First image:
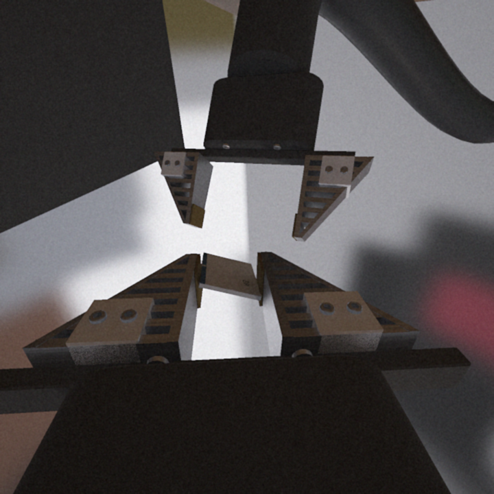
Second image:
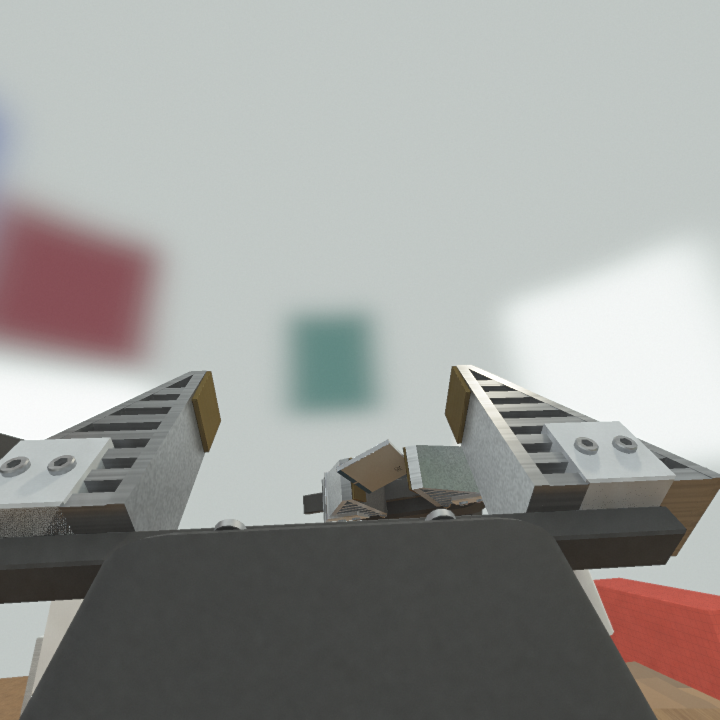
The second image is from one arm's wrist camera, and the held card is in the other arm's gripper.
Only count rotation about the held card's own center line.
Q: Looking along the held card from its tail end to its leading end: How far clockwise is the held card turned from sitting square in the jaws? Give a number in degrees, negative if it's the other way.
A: 17.3
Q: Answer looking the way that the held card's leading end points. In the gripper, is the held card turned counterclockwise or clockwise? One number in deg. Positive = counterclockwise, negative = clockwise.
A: -17.3
